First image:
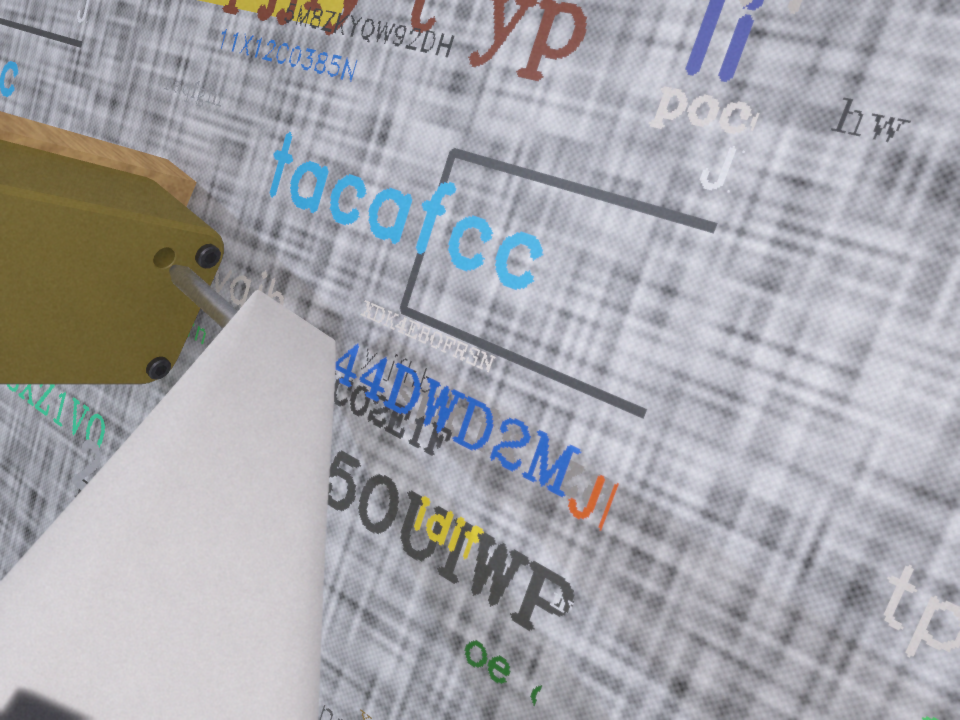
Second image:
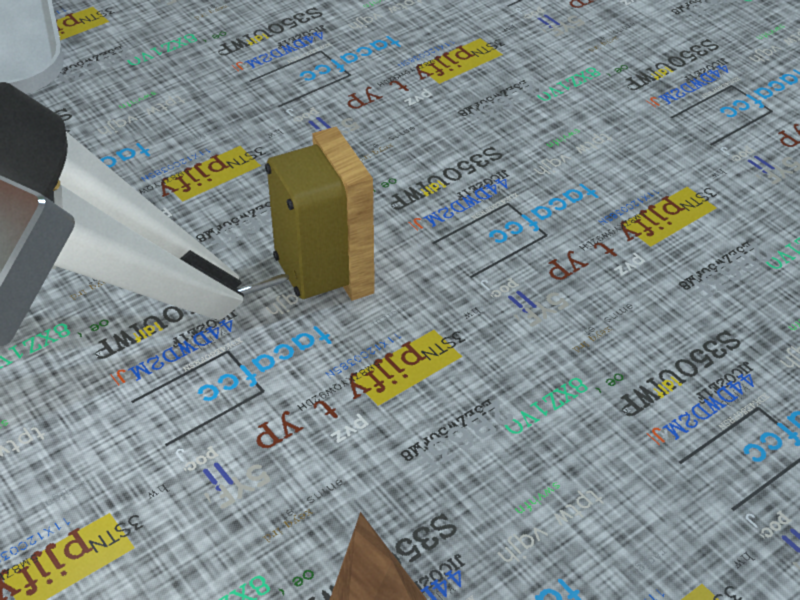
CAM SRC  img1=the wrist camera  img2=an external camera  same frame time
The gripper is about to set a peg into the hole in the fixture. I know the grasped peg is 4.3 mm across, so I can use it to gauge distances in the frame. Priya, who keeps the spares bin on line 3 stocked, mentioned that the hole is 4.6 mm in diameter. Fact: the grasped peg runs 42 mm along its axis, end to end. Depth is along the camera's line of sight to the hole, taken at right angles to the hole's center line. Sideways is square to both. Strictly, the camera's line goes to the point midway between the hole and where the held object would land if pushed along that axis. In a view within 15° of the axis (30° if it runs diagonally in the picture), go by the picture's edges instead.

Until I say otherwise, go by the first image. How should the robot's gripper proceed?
It's lined up and straight, so push it straight in.
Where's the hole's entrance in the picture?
(164, 258)
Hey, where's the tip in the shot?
(174, 269)
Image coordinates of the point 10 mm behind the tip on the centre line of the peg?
(202, 294)
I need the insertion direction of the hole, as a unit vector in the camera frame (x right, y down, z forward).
[-0.72, -0.54, 0.44]
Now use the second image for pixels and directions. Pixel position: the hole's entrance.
(295, 274)
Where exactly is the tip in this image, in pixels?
(288, 276)
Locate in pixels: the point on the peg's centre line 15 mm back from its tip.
(259, 285)
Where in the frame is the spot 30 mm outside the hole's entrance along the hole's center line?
(237, 293)
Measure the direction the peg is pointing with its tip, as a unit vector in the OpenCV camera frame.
[0.90, -0.30, 0.30]
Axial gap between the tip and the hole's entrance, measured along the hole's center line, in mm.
3.6 mm
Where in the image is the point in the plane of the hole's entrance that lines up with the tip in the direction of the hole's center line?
(295, 274)
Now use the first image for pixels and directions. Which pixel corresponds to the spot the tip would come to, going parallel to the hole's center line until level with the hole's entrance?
(164, 260)
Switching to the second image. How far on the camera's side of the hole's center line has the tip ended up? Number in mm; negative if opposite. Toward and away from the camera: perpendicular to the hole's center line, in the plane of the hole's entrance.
-0.5
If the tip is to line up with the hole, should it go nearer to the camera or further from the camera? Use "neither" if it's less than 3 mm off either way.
neither
